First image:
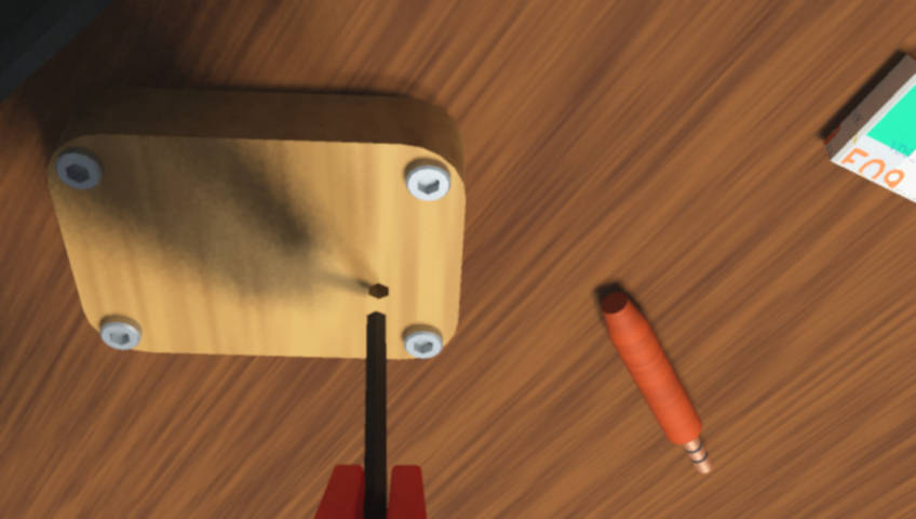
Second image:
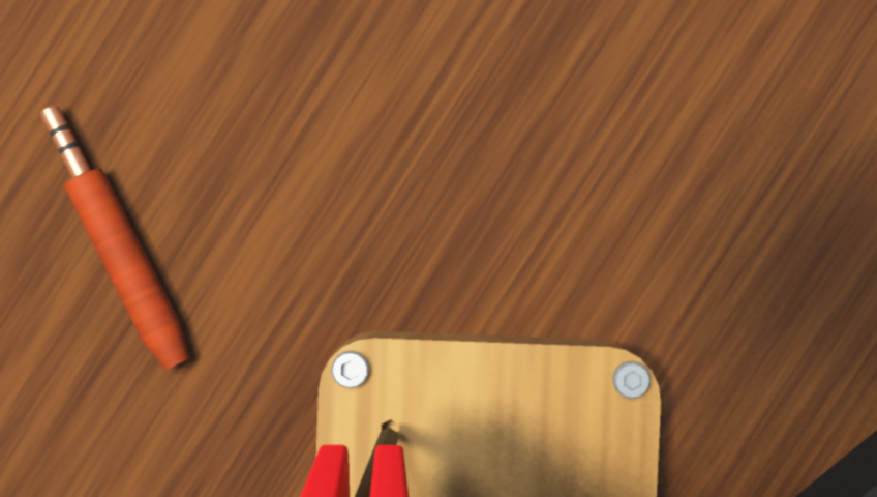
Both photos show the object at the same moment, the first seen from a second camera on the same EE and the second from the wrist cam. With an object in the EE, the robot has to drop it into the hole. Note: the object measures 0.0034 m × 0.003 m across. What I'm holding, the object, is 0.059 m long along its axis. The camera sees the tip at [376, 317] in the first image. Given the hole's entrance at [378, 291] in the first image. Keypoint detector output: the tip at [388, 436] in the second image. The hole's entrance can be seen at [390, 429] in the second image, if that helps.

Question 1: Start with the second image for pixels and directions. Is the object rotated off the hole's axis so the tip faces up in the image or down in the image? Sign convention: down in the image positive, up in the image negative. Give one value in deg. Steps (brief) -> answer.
Tip at [388, 436]
30 mm back along its center line: [369, 491]
If it were straight, that would be at [380, 481]
The difference has a component of 9.8 px down in the image
At about 7.08 px/mm, that's 9.8 / 7.08 = 1.4 mm
Its tail end leans asin(1.4 / 30) = 3° that way, so its tip points up in the image
Answer: -3

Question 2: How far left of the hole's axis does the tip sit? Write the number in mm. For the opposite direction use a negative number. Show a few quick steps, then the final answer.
Tip at [388, 436], hole at [390, 429]
Gap along the axis ≈ 5.8 mm
Pushed straight in, it lands at [390, 429]
Its miss has a component of 0.1 px right
Scale that way ≈ 5.69 px/mm
Offset = 0.1 / 5.69 = 0.0 mm
Answer: 0.0

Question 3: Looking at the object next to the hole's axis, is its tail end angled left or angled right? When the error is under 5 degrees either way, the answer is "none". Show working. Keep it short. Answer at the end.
Tip at [388, 436]
30 mm back along its center line: [369, 491]
If it were straight, that would be at [380, 481]
The difference has a component of 11.5 px left
At about 7.12 px/mm, that's 11.5 / 7.12 = 1.6 mm
Its tail end leans asin(1.6 / 30) = 3° that way, so its tip points right
Answer: none
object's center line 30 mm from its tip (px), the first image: [375, 474]
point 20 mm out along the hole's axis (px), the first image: [371, 388]
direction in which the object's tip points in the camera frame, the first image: [-0.05, -0.65, 0.76]
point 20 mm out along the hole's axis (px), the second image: [385, 455]
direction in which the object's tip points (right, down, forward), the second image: [0.04, -0.07, 1.00]
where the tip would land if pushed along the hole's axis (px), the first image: [378, 291]
